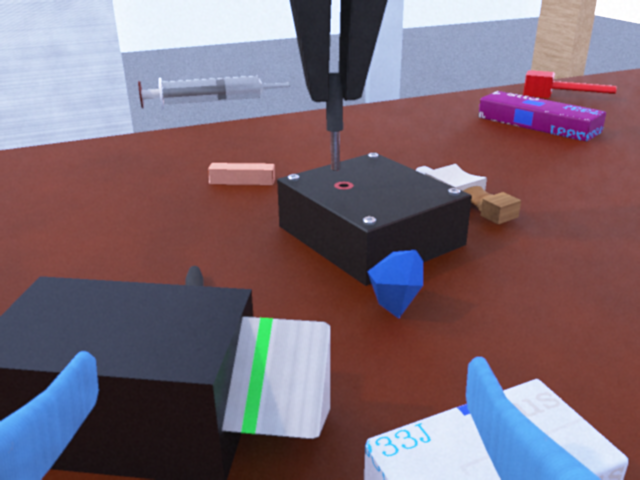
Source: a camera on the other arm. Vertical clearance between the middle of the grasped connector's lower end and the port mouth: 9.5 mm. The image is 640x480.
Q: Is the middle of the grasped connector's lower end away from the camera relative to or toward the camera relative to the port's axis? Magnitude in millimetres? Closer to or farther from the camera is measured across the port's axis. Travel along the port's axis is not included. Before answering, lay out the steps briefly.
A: Tip at (335, 170), port at (343, 185)
Gap along the axis ≈ 9.5 mm
Pushed straight in, it lands at (335, 190)
Its miss has a component of 4.7 px toward the camera
Scale that way ≈ 0.91 px/mm
Offset = 4.7 / 0.91 = 5.2 mm
Final answer: toward, 5.2 mm
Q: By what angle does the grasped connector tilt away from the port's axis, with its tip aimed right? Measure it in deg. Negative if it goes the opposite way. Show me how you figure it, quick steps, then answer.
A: Tip at (335, 170)
30 mm back along its center line: (334, 101)
If it were straight, that would be at (335, 101)
The difference has a component of 1.7 px left
At about 2.44 px/mm, that's 1.7 / 2.44 = 0.7 mm
Its back end leans asin(0.7 / 30) = 1° that way, so its tip points right
Final answer: 1
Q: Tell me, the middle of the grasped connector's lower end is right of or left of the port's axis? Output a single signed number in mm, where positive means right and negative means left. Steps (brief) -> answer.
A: Tip at (335, 170), port at (343, 185)
Gap along the axis ≈ 9.5 mm
Pushed straight in, it lands at (335, 190)
Its miss has a component of 8.1 px left
Scale that way ≈ 2.26 px/mm
Offset = 8.1 / 2.26 = 3.6 mm
Final answer: -3.6
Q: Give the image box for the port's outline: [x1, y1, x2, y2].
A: [338, 183, 349, 187]
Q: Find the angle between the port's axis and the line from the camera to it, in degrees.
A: 67°
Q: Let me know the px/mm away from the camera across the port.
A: 0.9
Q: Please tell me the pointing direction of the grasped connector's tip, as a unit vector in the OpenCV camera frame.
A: [0.03, 0.90, 0.44]
